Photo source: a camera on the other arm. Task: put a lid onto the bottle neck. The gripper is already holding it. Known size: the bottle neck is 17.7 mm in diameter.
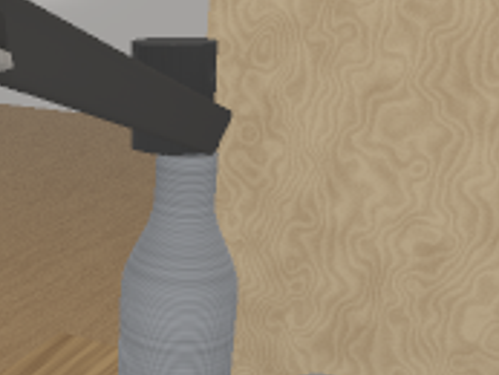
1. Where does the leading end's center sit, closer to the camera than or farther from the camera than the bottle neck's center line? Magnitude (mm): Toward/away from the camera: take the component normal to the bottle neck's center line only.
Can't tell exactly from this view: somewhere between 15.0 mm closer and 2.0 mm farther. I'd look again from closer, or from another side.
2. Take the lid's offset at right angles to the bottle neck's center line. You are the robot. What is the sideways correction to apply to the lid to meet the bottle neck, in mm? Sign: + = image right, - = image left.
+4.6 mm
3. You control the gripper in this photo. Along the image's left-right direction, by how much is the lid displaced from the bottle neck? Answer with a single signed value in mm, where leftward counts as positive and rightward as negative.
+4.6 mm
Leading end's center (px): (171, 145)
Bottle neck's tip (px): (187, 151)
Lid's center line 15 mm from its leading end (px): (172, 92)
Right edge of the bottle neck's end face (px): (218, 152)
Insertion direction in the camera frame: [-0.02, 0.94, 0.34]
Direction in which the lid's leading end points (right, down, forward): [0.02, 0.93, 0.36]
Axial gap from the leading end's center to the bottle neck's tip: 1.7 mm
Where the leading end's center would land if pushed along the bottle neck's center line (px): (171, 151)
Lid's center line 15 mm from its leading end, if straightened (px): (174, 92)
